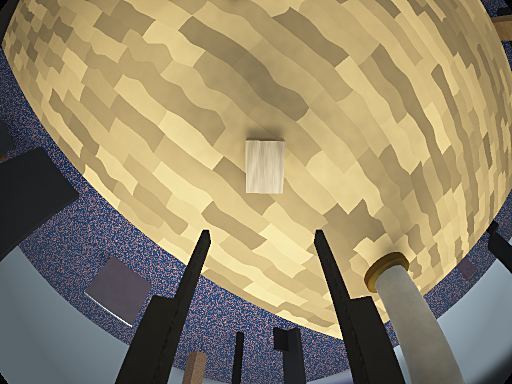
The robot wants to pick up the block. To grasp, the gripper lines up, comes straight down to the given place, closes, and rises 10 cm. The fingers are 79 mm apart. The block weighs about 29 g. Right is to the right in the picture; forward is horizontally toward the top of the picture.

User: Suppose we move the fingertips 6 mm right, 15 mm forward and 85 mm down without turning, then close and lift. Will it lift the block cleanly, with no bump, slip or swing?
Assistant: Yes.

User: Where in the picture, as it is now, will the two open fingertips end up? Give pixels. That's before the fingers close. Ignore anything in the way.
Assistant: (232, 178) and (303, 178)

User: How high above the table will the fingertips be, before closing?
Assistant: 7 mm
